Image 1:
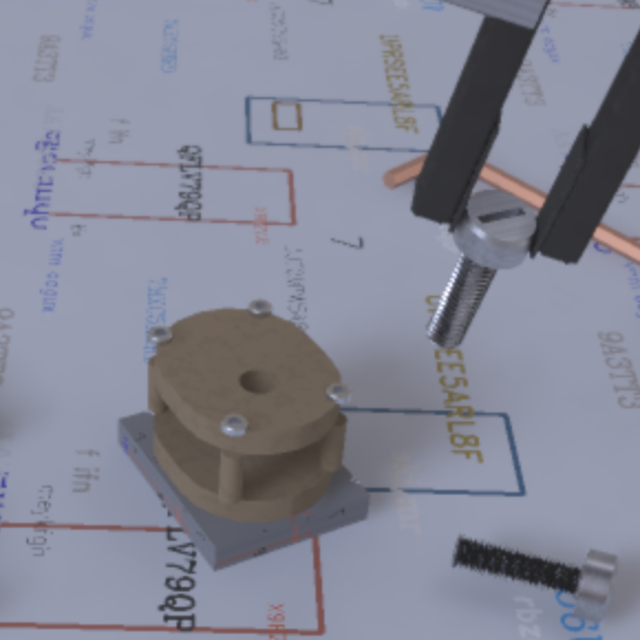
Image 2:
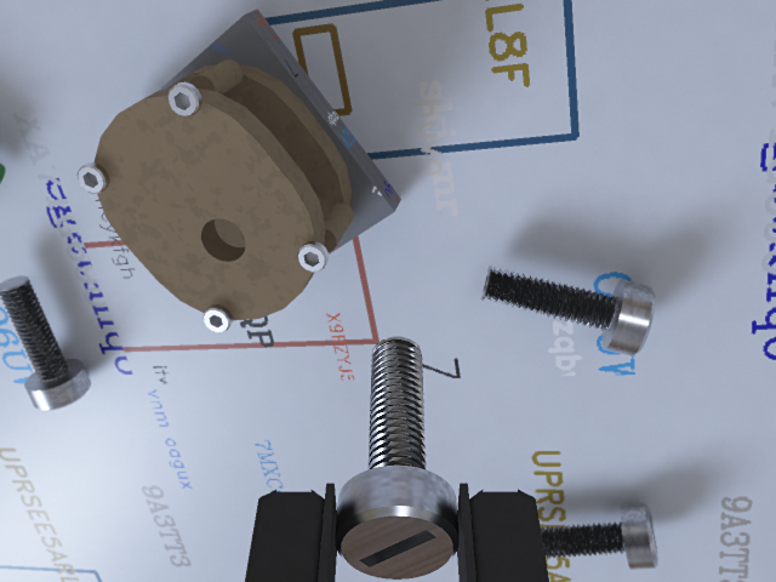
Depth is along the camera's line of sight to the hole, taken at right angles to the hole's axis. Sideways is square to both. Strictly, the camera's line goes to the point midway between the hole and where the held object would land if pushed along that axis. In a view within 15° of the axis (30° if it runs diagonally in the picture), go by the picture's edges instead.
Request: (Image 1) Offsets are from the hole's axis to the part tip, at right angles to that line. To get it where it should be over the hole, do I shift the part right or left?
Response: left

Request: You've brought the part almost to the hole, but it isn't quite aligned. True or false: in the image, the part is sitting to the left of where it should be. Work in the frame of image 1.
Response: False

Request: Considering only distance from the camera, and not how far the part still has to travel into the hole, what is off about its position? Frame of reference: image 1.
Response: It is too close to the camera

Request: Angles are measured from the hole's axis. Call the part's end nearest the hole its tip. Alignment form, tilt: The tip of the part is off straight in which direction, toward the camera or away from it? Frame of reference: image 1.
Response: The tip is off straight by 11° away from the camera.

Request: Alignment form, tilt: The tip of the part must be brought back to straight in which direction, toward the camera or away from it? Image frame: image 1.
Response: The tip must be brought back 11° toward the camera.

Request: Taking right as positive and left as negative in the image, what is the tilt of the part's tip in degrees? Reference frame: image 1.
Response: -11°
